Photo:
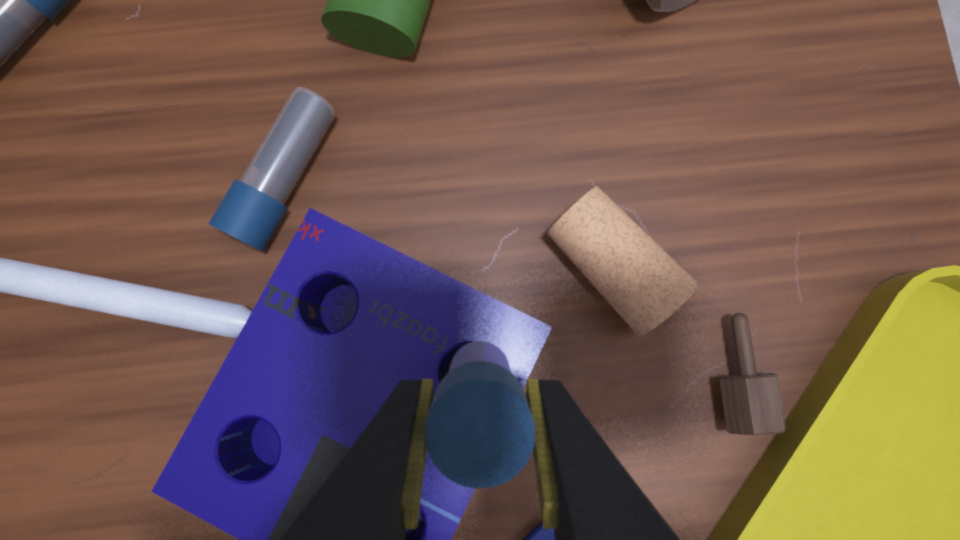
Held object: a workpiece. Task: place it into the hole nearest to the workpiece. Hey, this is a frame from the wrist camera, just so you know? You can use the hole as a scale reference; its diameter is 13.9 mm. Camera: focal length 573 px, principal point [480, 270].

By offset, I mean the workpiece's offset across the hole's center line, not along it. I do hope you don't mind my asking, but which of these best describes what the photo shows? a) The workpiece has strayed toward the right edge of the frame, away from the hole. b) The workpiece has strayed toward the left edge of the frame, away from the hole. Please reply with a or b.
a
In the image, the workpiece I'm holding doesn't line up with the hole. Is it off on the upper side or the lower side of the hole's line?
upper
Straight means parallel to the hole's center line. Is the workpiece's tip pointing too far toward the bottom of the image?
No
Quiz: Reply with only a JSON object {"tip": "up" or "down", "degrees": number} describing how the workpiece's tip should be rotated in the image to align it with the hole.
{"tip": "down", "degrees": 10.6}
